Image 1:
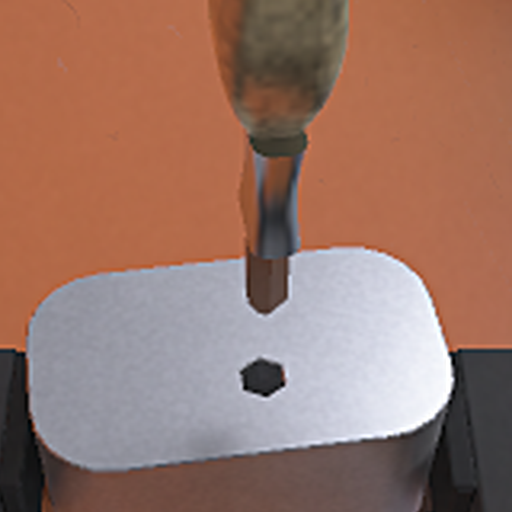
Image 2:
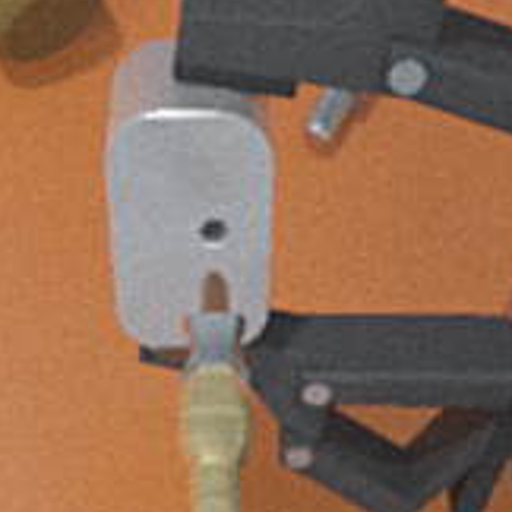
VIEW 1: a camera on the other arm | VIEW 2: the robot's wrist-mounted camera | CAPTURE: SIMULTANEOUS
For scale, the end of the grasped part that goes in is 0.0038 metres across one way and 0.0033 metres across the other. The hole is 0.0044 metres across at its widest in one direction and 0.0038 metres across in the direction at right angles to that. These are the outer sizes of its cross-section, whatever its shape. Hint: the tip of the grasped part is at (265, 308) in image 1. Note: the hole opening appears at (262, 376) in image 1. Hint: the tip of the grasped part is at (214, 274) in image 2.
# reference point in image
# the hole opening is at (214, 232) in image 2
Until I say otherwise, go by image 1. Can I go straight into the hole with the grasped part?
Yes. It's lined up and straight, so guide it straight in.
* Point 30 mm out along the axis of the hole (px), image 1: (272, 131)
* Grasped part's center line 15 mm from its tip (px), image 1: (270, 182)
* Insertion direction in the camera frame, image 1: [-0.01, 0.58, 0.81]
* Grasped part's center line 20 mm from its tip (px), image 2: (214, 369)
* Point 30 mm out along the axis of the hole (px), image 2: (214, 370)
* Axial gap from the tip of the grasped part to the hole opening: 9.9 mm
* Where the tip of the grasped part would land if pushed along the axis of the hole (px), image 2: (214, 232)
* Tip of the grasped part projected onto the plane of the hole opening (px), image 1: (262, 376)
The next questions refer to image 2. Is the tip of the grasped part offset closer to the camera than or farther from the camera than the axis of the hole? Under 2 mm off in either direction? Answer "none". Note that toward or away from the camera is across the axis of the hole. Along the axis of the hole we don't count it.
none
